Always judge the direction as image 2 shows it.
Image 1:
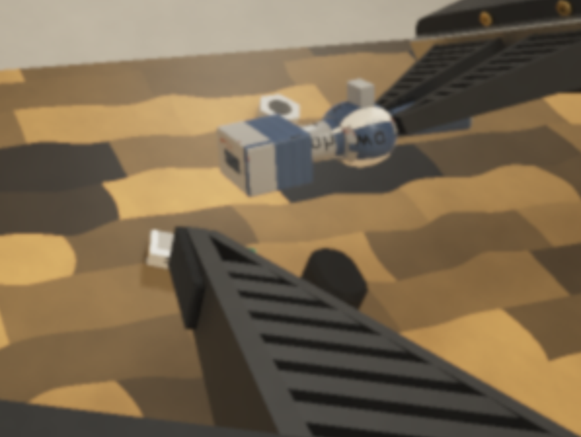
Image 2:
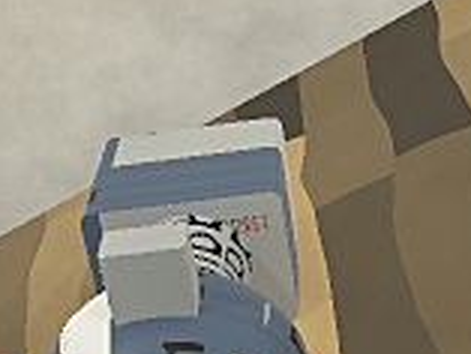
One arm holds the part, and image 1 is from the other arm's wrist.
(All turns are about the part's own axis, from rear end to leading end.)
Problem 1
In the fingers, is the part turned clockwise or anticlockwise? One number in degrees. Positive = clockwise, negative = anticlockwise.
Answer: -17
